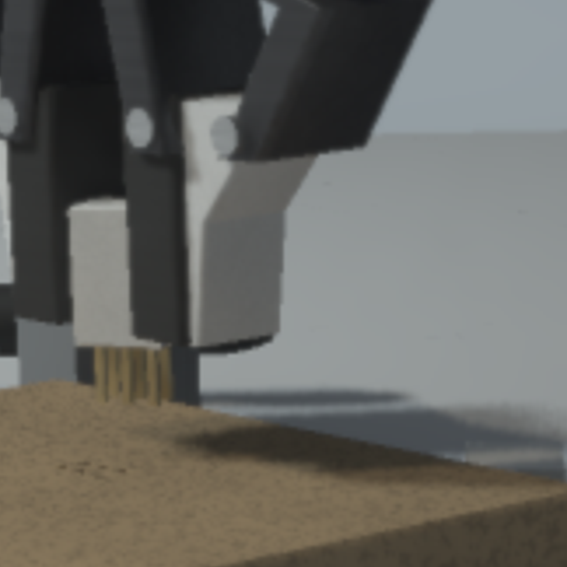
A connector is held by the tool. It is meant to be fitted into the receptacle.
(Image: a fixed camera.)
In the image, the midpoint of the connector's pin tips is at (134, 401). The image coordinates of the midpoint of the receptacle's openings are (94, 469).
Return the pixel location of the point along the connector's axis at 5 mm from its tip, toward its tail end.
(133, 361)

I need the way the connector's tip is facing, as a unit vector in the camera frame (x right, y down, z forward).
[0.07, 0.99, 0.15]

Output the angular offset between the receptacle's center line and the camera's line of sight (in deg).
77.8

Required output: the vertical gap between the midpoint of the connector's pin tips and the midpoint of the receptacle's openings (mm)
6.9

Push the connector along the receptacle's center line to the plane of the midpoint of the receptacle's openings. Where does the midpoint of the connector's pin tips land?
(137, 456)

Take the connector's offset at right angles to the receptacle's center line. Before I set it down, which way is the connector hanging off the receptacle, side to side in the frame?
Right

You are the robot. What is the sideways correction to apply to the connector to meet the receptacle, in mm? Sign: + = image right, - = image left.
-5.2 mm

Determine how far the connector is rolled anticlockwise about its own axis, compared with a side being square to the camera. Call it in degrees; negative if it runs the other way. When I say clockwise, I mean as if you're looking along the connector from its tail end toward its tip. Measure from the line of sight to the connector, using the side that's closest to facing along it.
-26.8

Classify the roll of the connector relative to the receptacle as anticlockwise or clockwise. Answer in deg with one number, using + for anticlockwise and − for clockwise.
+25.2

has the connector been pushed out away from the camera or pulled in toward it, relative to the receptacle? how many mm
pushed out away from the camera, 6.6 mm

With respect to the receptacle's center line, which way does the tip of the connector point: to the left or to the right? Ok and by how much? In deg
0.0°

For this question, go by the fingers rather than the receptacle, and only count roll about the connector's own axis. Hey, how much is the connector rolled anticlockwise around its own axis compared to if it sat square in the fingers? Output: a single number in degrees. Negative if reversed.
+25.2

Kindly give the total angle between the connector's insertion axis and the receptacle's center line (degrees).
0.0
